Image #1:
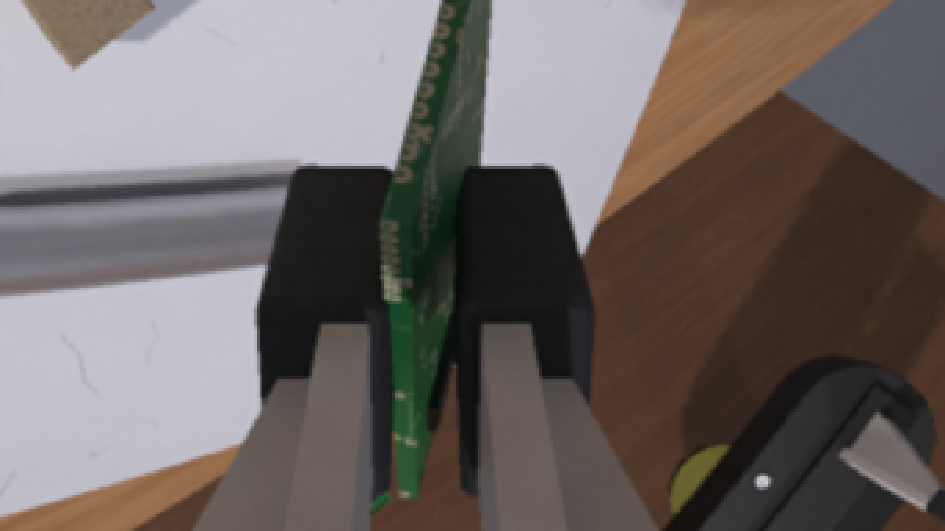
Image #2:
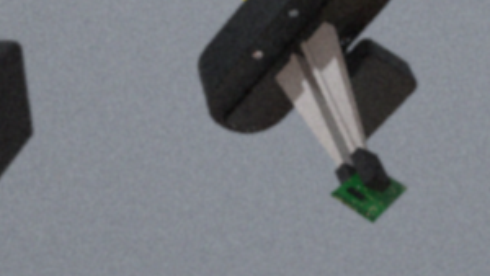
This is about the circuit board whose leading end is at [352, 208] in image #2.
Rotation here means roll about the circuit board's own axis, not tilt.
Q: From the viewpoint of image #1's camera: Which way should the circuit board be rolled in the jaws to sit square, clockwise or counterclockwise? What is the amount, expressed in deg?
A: counterclockwise, 12.9 deg
